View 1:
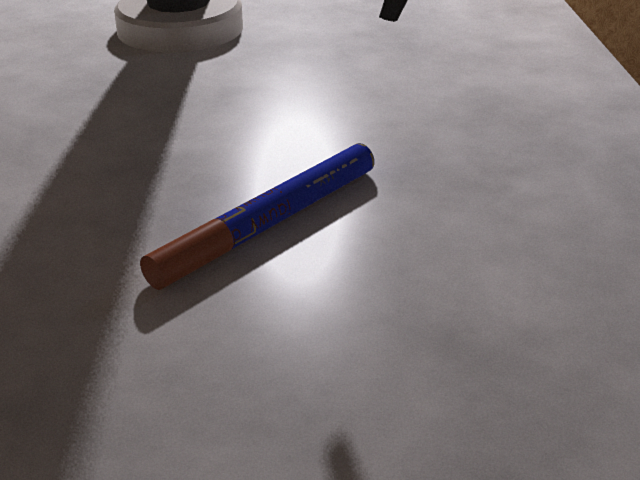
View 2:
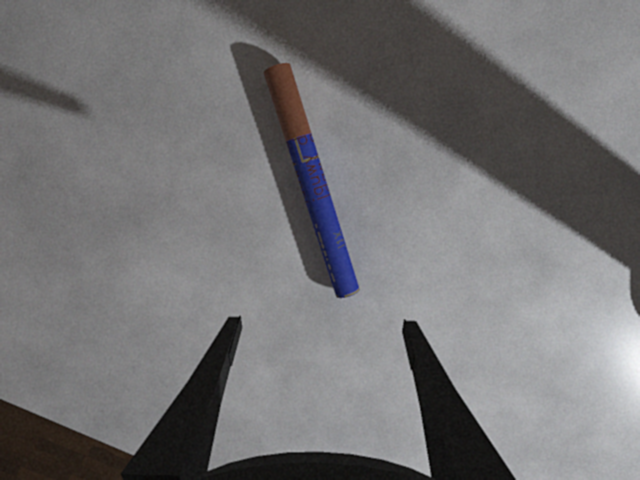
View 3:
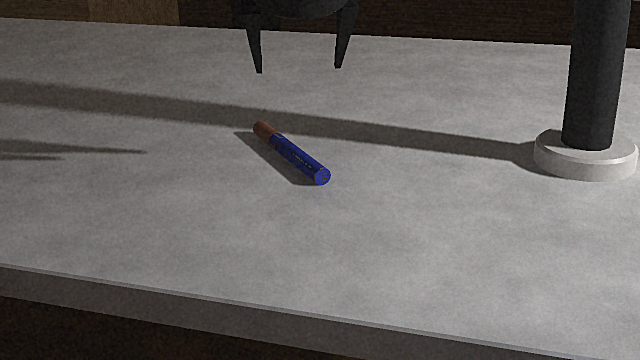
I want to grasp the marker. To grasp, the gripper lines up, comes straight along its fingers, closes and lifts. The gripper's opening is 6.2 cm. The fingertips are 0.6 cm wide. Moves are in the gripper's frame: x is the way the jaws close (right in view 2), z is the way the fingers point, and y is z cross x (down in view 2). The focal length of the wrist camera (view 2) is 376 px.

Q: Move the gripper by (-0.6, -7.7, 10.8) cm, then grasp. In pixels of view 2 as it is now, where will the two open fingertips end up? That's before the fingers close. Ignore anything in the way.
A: (257, 66) and (375, 68)

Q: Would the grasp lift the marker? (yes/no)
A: no

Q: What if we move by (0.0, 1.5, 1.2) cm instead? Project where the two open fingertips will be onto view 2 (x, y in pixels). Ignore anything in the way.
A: (250, 327) and (393, 331)

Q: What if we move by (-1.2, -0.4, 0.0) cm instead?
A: (209, 312) and (372, 316)

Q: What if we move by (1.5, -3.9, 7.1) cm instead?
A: (293, 163) and (419, 165)

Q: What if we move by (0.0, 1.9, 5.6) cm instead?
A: (265, 274) and (380, 276)

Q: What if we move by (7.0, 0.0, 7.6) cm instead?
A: (393, 228) and (505, 230)

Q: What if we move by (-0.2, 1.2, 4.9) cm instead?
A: (258, 272) and (379, 274)

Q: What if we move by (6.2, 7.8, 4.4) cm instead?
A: (373, 369) and (478, 371)
